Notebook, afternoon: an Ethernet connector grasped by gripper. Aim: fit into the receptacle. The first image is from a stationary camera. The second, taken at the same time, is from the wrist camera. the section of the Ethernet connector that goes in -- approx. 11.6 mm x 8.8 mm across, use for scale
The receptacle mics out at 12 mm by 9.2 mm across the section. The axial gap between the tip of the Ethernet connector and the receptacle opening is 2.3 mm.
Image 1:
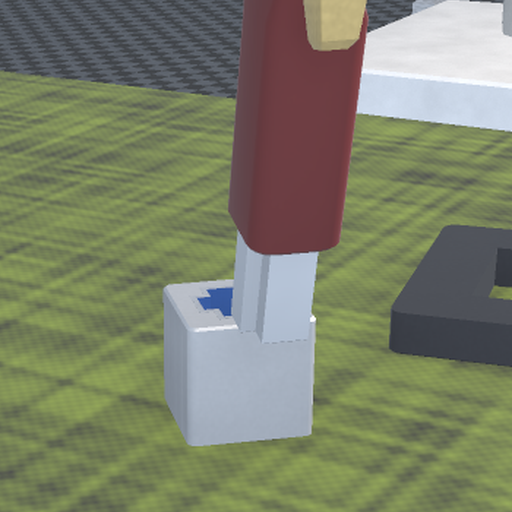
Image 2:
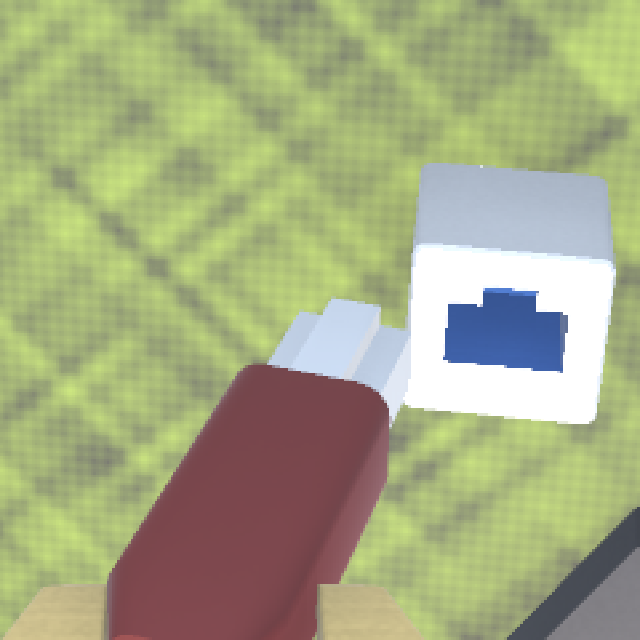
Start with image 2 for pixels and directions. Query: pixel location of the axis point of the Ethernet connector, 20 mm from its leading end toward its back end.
(295, 457)

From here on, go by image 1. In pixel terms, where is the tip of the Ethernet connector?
(273, 320)

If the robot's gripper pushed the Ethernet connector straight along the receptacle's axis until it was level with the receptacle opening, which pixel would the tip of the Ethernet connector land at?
(272, 335)

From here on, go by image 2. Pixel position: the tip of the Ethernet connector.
(355, 347)

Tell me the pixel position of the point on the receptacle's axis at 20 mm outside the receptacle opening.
(504, 450)

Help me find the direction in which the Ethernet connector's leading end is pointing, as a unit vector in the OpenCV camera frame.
[0.34, -0.42, 0.84]

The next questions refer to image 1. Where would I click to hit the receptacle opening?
(237, 300)

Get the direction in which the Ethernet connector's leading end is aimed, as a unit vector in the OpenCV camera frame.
[0.00, 0.80, 0.60]

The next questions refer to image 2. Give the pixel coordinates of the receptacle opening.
(505, 337)

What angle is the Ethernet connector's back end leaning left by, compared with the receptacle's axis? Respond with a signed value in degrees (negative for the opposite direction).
12

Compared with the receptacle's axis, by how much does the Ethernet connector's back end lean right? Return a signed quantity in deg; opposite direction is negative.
-12

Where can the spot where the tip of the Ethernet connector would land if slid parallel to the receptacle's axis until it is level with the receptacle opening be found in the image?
(357, 336)

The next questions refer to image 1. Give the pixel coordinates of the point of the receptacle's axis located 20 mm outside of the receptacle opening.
(238, 171)

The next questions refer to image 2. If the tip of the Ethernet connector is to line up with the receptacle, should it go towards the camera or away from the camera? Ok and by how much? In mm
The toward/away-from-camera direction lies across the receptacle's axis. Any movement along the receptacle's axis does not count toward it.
1 mm towards

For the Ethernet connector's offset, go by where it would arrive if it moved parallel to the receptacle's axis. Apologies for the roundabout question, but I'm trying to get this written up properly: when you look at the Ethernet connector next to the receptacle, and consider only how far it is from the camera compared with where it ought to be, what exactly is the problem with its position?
It's too far from the camera

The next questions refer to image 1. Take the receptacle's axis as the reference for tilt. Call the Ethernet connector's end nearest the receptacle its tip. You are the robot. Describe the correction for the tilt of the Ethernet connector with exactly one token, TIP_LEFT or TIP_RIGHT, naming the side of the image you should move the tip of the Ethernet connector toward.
TIP_RIGHT
